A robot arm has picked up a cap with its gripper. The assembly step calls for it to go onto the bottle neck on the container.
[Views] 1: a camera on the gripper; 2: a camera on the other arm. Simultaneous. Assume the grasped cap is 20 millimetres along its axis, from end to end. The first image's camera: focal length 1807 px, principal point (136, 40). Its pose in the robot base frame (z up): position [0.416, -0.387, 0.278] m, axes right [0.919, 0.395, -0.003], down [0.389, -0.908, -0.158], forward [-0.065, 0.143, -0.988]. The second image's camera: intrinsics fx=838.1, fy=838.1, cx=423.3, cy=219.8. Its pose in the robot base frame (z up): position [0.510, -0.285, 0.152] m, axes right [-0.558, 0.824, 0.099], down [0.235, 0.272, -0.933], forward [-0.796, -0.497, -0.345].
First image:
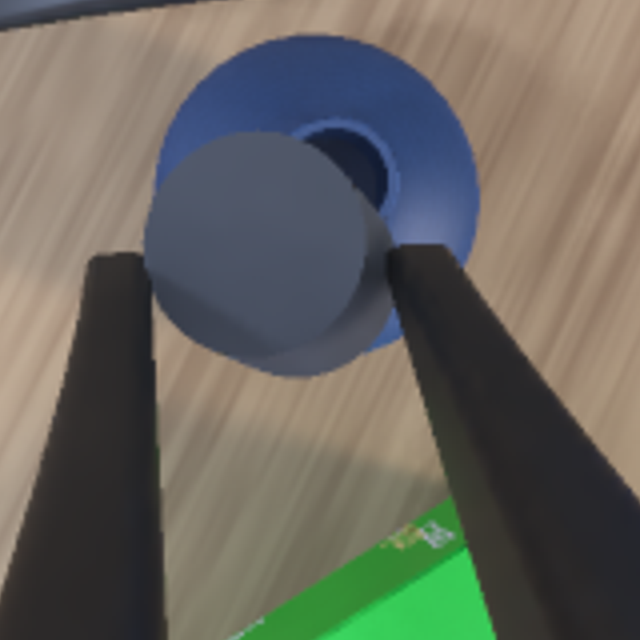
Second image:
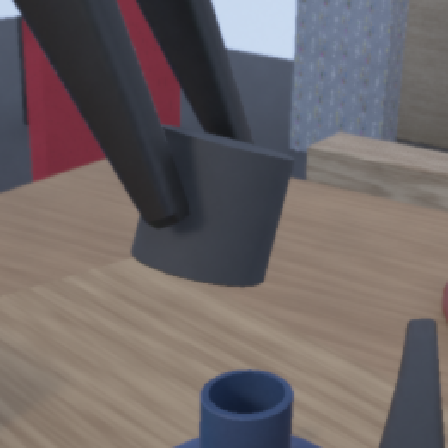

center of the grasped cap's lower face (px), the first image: (296, 274)
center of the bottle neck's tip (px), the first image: (336, 180)
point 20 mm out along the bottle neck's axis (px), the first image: (357, 163)
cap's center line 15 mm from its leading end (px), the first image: (264, 251)
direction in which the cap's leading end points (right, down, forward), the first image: [0.28, 0.26, 0.92]
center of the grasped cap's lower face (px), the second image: (198, 267)
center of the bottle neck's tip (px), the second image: (247, 392)
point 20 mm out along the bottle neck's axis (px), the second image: (250, 273)
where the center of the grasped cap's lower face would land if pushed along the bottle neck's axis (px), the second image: (197, 361)
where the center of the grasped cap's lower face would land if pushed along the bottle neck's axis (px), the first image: (284, 279)
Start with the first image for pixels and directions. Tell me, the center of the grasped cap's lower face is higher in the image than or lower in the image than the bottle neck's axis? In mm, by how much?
lower, 10.8 mm
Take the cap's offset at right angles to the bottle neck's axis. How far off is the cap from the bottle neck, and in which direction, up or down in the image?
10.8 mm down
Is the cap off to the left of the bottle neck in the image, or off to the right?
It's off to the left.
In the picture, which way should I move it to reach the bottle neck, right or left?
right
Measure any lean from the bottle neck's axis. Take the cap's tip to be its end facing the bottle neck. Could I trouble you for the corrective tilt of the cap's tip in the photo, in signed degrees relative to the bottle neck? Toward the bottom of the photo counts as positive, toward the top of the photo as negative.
-7°
